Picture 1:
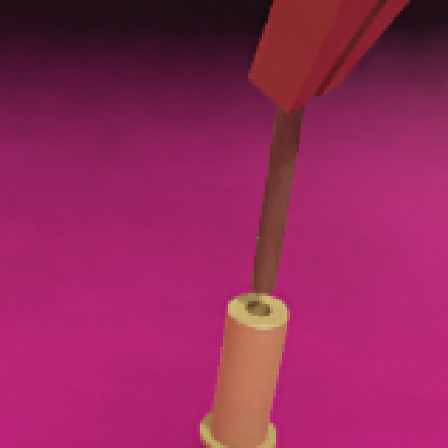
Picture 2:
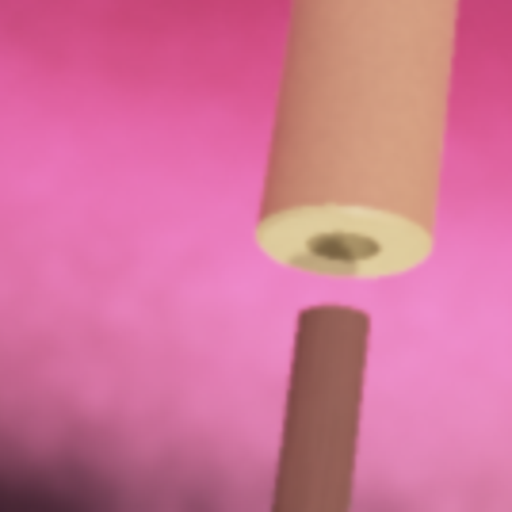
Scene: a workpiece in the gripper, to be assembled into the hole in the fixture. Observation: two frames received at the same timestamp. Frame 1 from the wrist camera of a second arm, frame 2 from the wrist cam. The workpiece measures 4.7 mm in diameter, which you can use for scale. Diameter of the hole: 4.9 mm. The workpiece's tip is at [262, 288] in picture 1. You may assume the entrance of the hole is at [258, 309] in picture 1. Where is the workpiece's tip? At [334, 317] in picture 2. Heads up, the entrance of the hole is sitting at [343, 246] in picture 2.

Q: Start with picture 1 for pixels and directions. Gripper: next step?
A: It's lined up and straight, so slide it straight in.
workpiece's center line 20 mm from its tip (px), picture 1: [277, 191]
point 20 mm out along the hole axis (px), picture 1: [274, 215]
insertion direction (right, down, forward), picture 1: [-0.03, 0.79, 0.61]
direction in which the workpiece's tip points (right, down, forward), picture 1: [-0.02, 0.79, 0.61]
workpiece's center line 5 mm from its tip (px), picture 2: [324, 397]
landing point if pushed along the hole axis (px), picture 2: [343, 246]
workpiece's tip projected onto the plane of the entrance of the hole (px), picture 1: [258, 309]
